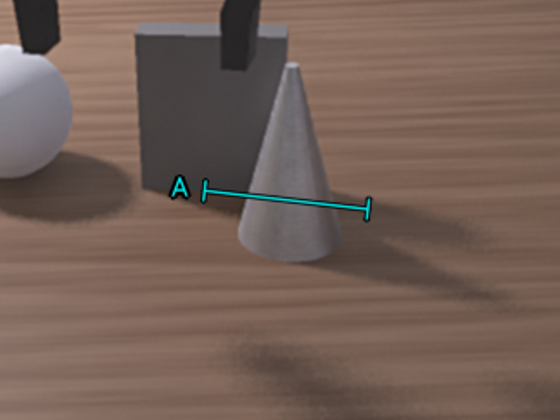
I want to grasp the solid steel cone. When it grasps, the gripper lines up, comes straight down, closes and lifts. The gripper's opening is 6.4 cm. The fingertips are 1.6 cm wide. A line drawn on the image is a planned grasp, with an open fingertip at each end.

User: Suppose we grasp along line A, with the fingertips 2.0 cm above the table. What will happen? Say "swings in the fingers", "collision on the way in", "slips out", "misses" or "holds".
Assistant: holds
